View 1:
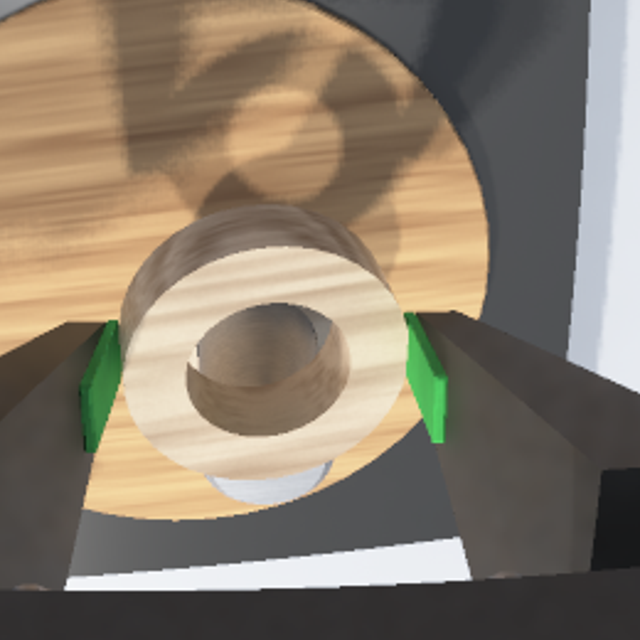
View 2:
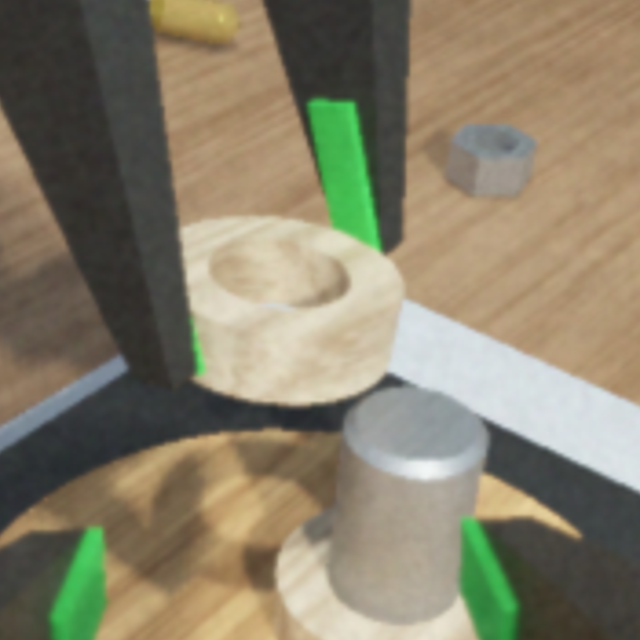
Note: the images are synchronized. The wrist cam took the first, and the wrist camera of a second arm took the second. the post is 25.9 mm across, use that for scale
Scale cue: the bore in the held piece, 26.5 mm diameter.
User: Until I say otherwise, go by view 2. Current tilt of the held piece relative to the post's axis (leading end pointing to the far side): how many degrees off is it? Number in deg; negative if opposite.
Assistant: -4.5
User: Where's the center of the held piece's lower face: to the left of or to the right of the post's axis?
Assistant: left
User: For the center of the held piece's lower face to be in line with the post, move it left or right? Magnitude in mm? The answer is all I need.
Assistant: 28 mm right
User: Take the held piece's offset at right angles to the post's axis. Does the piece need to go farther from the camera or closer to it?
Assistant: Closer to the camera, by 19 mm.
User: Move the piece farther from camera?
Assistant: No
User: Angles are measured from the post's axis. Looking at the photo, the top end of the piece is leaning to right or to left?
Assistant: right
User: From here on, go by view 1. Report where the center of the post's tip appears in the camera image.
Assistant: [268, 463]
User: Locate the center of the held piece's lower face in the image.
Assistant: [255, 324]
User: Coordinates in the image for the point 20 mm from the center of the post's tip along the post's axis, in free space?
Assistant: [275, 539]
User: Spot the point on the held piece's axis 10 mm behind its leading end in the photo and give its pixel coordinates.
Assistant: [265, 359]
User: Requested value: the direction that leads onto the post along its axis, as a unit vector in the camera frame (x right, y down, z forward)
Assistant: [-0.03, -0.55, 0.83]
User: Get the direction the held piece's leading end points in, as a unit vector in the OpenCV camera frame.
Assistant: [-0.14, -0.55, 0.82]
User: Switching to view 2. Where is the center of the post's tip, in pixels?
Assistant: [417, 422]
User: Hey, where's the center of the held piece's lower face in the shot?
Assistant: [270, 337]
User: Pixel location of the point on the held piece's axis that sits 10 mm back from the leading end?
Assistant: [277, 290]
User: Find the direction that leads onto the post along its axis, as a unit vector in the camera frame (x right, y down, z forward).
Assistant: [-0.03, 0.75, 0.66]
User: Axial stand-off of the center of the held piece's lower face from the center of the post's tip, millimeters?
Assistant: 2 mm
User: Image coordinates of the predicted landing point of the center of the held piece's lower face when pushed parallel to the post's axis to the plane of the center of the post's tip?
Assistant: [269, 348]
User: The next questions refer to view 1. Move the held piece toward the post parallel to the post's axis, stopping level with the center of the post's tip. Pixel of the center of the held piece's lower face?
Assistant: [254, 316]
